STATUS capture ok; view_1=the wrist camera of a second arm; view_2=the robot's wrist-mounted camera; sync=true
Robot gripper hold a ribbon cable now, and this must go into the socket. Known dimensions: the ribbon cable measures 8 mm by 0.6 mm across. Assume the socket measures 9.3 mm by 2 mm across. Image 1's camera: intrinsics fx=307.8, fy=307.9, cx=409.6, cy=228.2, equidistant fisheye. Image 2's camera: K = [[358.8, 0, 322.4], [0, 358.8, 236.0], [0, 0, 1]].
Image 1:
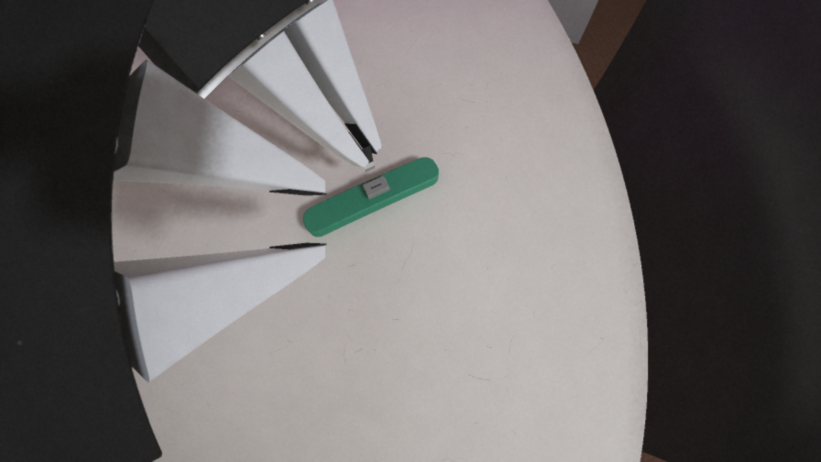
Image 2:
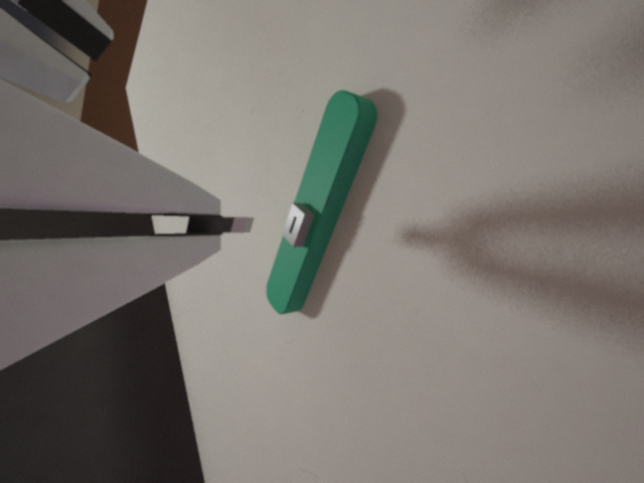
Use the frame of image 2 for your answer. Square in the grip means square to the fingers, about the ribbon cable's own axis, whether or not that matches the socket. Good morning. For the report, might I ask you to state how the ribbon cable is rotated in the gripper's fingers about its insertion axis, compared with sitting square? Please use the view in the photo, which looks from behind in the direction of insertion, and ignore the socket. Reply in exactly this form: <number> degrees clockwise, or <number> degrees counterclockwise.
30.1 degrees clockwise
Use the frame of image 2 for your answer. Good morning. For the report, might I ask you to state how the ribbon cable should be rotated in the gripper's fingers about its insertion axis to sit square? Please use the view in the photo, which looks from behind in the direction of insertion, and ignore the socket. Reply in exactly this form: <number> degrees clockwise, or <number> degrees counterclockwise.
30.1 degrees counterclockwise
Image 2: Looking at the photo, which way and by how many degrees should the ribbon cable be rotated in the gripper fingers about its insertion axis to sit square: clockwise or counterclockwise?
counterclockwise, 30.1°
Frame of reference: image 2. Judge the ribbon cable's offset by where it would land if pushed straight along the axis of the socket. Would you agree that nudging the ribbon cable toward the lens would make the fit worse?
Yes
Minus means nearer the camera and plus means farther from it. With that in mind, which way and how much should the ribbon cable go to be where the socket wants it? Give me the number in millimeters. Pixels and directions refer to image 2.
+2.0 mm
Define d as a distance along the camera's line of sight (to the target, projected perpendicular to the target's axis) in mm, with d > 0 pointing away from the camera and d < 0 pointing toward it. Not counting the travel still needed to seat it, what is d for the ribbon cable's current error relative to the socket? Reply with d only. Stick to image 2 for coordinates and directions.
-2.0
